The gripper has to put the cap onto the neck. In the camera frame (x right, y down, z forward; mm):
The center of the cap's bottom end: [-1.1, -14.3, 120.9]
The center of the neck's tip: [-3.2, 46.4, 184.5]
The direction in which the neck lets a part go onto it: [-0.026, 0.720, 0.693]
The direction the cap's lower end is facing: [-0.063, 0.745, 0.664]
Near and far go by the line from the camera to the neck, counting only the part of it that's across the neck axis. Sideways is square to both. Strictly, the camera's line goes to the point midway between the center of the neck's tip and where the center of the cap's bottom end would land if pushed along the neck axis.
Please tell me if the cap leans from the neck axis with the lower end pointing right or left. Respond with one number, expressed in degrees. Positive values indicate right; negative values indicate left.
-2.1

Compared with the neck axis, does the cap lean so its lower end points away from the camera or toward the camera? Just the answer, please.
toward

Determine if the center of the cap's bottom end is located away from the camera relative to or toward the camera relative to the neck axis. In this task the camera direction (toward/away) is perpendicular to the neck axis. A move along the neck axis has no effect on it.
toward
